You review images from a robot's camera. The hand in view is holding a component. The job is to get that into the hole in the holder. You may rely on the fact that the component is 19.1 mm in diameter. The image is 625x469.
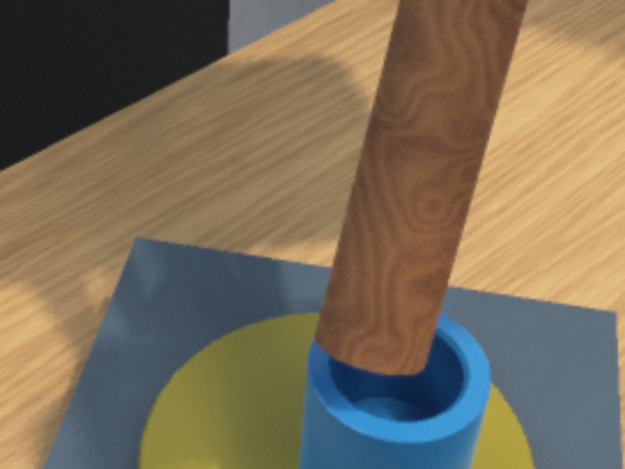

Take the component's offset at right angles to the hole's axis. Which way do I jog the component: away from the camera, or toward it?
away

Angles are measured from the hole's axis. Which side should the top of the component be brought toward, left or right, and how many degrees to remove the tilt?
Left, 6.3°

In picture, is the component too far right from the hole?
No

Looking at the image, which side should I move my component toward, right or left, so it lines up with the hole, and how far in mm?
Right, 5.3 mm

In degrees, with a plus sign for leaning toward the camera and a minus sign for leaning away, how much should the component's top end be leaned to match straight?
+28.0°

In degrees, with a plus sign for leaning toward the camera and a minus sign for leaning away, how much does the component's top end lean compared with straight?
-28.0°
